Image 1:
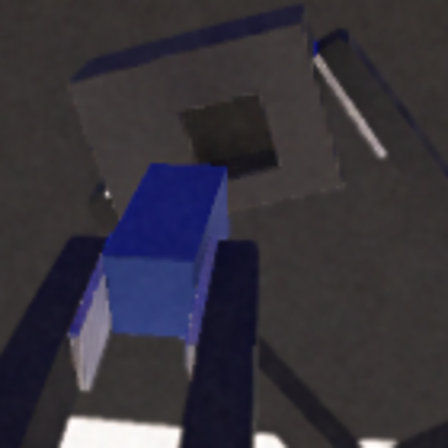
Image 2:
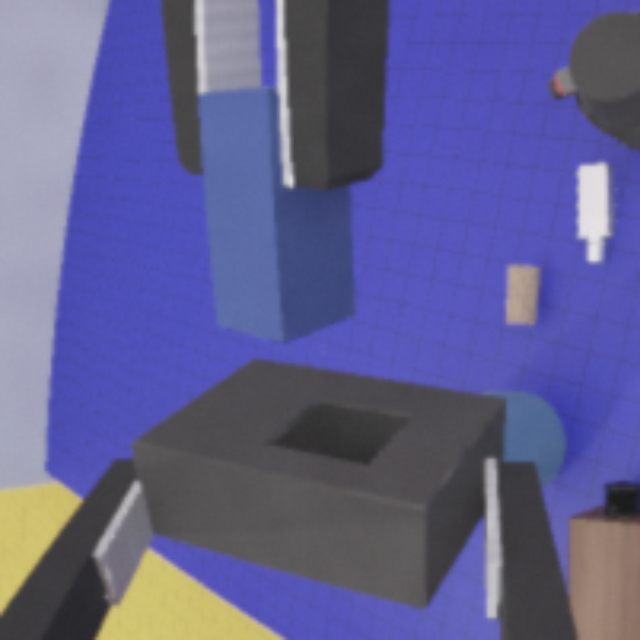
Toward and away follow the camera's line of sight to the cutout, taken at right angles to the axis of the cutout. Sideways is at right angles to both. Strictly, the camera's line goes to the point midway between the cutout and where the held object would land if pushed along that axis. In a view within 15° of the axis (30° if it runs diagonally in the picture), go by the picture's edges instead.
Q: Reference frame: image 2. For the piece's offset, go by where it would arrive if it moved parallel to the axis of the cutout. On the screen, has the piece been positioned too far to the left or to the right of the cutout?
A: It has been positioned too far to the left.

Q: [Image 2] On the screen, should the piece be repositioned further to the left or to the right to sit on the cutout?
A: It should be repositioned further to the right.
